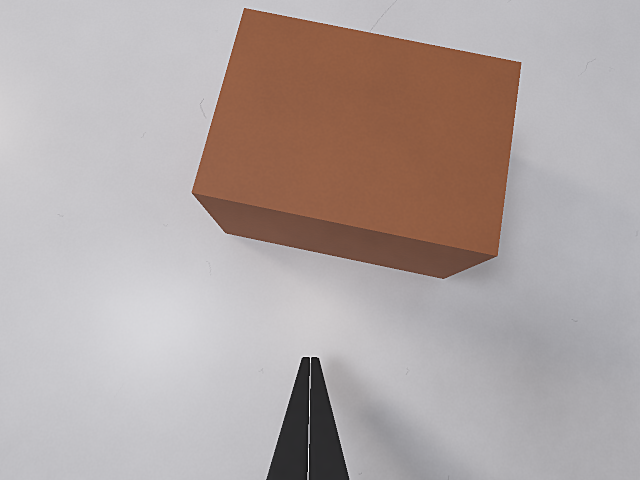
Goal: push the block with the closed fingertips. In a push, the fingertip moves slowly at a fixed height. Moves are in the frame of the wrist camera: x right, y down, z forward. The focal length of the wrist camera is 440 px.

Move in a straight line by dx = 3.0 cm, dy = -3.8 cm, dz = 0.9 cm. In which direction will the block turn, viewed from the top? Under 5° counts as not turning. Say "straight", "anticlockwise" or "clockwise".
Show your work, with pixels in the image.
The push goes from (310, 369) to (414, 228).
In the image, it goes mostly up.
The center of mass is at (354, 158). Projected to the push's height, it's at (353, 166).
The push's line passes right of the center of mass.
Pushing up, right of the center of mass, turns it counterclockwise.
Answer: anticlockwise

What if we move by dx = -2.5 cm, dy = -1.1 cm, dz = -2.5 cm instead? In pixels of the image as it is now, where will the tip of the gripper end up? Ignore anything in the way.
(189, 351)
